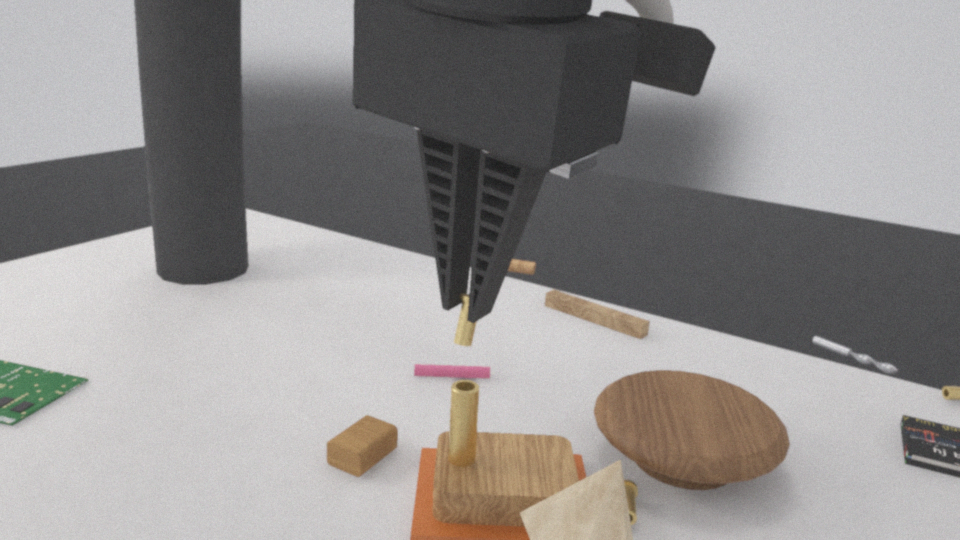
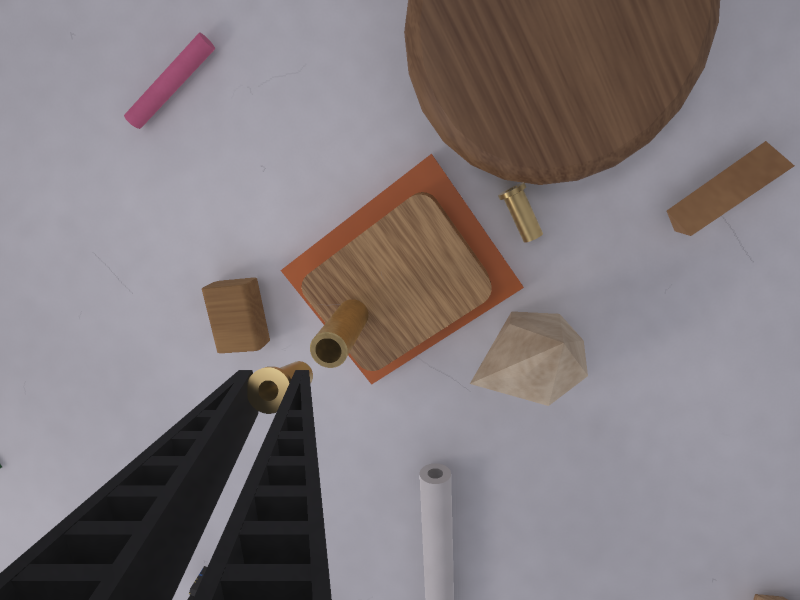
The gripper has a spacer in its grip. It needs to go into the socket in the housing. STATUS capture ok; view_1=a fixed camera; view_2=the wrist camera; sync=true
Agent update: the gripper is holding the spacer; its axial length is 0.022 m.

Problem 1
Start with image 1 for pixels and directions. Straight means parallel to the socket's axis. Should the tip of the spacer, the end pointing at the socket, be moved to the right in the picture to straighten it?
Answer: Yes
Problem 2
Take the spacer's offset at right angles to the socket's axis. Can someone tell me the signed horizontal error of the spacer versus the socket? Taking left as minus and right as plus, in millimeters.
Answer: -2.3 mm
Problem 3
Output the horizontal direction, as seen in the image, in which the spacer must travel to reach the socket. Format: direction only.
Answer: right
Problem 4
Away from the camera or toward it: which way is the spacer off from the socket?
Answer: away
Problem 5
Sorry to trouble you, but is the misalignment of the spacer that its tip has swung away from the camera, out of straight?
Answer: No
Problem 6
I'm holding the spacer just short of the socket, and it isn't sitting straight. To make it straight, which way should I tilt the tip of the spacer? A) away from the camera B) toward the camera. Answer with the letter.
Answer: A
